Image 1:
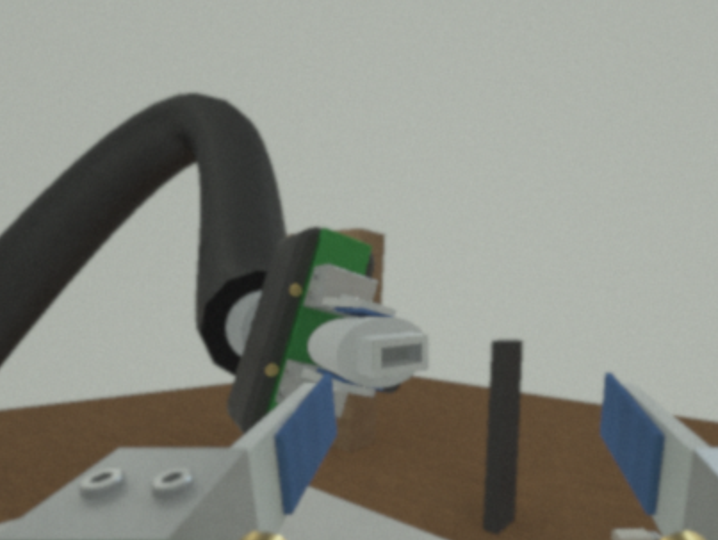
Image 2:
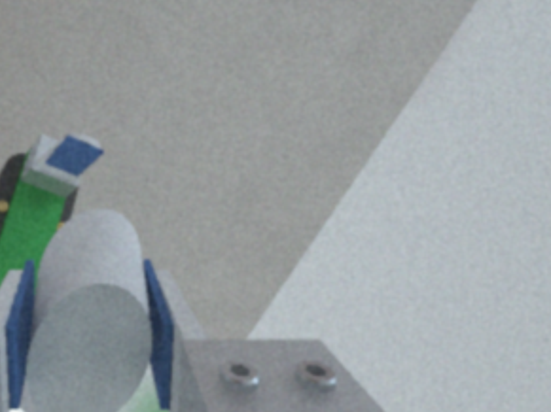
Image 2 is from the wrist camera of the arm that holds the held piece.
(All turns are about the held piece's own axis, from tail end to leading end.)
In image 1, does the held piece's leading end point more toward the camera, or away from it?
toward
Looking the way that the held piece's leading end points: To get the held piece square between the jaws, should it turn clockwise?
no
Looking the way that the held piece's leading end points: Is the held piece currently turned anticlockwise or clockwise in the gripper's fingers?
clockwise
